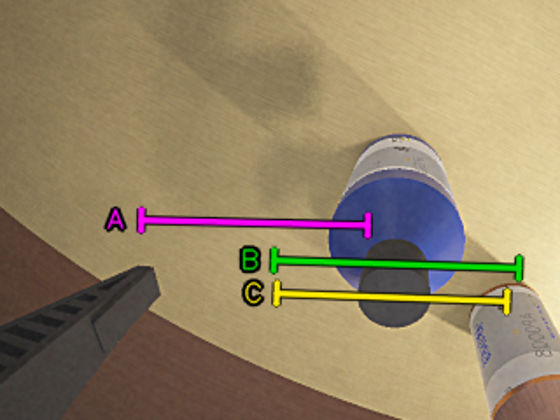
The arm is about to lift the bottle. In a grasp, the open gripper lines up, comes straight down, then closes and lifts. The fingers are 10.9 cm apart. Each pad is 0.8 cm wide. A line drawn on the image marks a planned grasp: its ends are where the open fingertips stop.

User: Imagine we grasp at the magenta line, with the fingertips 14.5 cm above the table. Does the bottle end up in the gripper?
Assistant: No.
